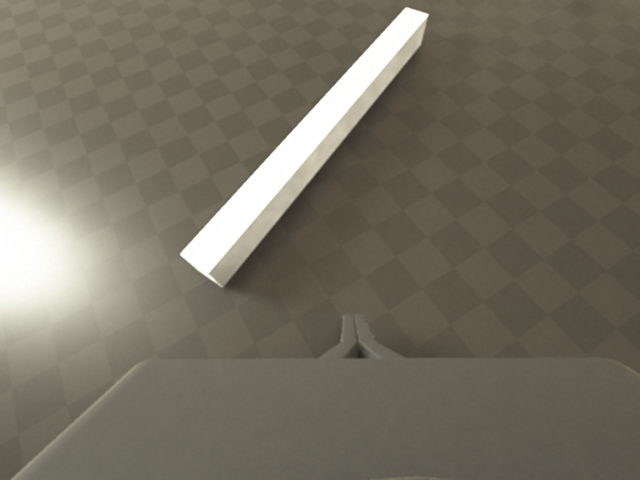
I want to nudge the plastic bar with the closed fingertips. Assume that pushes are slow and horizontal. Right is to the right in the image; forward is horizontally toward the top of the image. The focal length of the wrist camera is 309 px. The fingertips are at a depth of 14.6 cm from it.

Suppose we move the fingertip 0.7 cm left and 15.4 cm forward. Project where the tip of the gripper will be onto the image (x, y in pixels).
(332, 101)

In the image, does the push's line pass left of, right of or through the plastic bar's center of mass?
Through it

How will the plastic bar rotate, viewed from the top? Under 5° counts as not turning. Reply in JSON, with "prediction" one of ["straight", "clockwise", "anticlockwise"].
{"prediction": "straight"}
